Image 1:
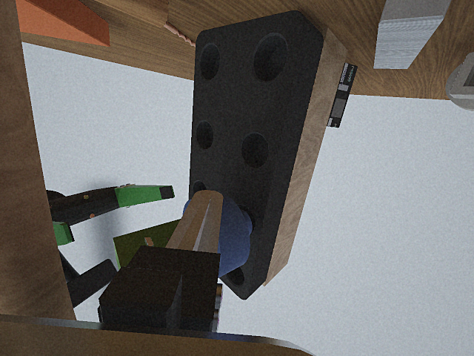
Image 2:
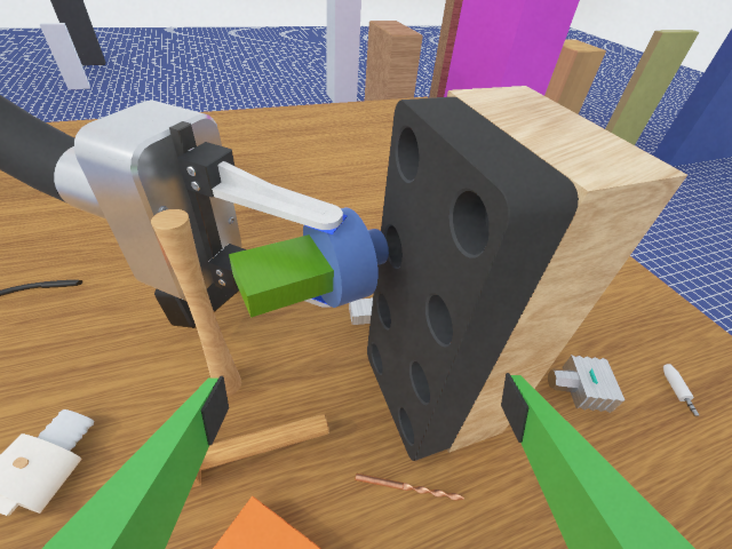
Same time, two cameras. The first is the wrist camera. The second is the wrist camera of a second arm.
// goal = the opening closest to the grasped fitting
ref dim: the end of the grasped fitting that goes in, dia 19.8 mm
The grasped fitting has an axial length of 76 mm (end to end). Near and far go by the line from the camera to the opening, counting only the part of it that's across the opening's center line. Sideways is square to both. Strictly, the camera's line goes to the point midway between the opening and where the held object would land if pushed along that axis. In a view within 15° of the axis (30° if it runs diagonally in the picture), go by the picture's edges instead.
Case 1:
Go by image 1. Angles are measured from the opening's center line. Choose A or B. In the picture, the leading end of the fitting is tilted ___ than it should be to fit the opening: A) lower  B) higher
A
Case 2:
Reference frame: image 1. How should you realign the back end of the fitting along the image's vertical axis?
Tilt it down
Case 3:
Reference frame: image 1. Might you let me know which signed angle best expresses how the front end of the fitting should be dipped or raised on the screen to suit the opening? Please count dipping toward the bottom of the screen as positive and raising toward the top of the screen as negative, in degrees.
-6°
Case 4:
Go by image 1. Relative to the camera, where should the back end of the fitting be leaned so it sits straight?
Toward the camera
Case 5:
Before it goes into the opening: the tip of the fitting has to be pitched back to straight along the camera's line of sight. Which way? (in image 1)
Away from the lens
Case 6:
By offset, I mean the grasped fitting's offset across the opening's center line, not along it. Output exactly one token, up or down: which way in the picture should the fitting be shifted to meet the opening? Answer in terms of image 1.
up
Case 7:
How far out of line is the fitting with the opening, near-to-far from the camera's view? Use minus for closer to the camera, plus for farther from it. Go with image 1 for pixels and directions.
-5 mm
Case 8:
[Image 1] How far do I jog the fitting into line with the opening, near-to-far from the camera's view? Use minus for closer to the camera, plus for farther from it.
+5 mm
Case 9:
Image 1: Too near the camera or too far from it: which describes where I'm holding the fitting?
Too near the camera.
